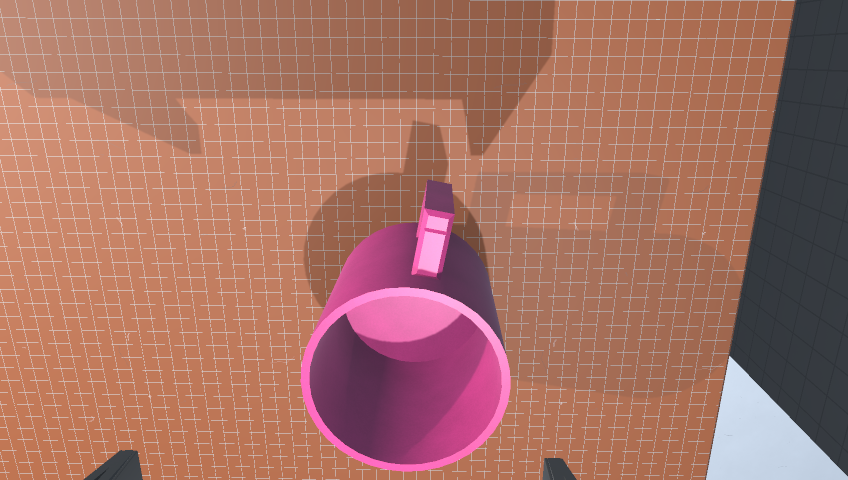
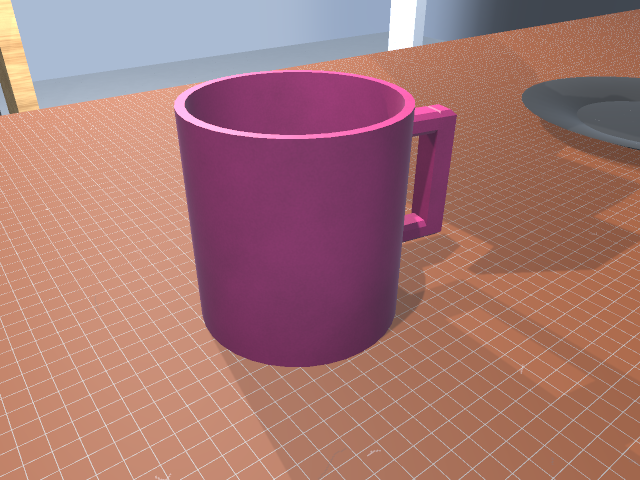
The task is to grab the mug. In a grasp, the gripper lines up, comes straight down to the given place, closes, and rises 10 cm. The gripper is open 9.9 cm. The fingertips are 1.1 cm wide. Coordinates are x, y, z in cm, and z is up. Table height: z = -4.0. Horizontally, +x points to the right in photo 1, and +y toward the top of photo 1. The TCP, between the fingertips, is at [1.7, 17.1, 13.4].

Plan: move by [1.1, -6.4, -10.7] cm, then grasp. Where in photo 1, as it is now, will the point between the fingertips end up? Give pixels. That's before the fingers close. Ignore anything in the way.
[408, 426]

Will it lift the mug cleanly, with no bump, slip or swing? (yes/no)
no

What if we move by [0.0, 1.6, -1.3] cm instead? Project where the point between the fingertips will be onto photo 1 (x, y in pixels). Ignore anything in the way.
[345, 383]

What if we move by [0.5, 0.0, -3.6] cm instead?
[377, 390]

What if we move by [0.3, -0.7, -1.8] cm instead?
[362, 449]

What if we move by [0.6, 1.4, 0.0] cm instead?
[364, 422]

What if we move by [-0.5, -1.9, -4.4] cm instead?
[350, 426]
